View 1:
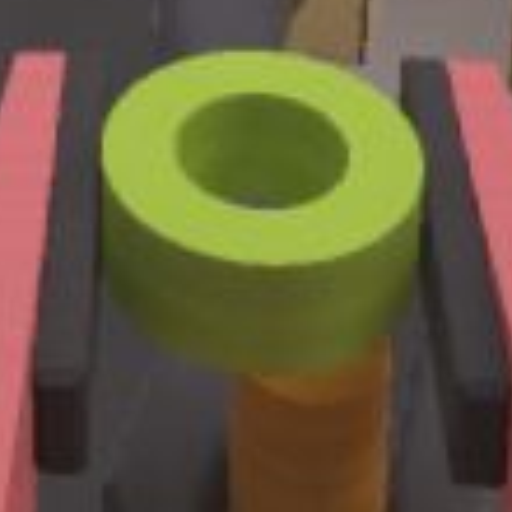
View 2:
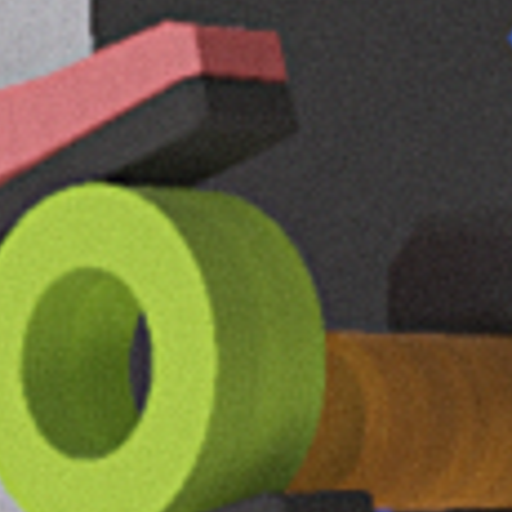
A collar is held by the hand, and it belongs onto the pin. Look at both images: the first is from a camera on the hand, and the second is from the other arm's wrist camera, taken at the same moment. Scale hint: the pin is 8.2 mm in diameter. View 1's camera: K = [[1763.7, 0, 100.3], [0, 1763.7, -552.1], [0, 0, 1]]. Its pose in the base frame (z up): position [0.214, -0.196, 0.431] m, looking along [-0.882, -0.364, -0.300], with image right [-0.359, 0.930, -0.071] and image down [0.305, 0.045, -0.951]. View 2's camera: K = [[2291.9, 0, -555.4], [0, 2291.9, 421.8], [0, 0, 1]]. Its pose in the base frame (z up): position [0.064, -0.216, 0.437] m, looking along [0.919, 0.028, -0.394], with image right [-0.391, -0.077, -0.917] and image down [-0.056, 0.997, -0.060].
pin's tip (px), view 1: [311, 327]
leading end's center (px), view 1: [257, 257]
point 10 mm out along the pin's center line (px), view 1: [315, 166]
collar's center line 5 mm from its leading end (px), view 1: [260, 173]
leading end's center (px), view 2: [195, 364]
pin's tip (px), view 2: [308, 421]
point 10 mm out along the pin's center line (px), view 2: [133, 420]
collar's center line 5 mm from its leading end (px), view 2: [109, 364]
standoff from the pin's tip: 5.1 mm
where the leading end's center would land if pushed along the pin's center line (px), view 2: [283, 366]
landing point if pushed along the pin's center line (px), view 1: [256, 338]
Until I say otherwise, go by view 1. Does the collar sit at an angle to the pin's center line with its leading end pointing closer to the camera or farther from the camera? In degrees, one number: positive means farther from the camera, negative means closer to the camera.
-2
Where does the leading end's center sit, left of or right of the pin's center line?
left
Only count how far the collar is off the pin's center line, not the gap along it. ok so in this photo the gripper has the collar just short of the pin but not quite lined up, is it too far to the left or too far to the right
too far to the left
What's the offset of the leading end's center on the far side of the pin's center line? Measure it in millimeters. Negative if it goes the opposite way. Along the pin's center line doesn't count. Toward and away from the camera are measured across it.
-1.0
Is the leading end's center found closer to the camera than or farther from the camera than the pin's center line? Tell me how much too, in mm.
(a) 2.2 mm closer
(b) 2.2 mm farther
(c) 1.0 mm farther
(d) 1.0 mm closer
d
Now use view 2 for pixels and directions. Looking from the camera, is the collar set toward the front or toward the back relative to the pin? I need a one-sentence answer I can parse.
It is set toward the back.
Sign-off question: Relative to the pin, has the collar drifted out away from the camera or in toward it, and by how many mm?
Out away from the camera, 1.6 mm
